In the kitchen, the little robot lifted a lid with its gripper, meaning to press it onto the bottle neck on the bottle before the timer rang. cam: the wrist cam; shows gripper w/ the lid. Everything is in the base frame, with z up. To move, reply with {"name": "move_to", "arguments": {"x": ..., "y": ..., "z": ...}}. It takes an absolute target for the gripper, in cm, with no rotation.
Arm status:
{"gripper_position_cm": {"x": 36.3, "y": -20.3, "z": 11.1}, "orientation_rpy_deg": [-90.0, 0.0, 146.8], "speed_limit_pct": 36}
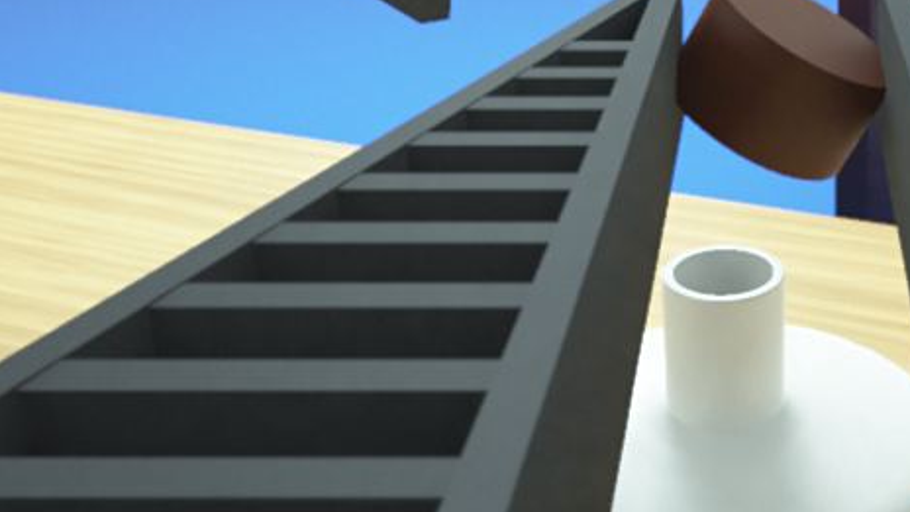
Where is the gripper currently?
{"x": 36.3, "y": -20.3, "z": 11.1}

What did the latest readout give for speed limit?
36%
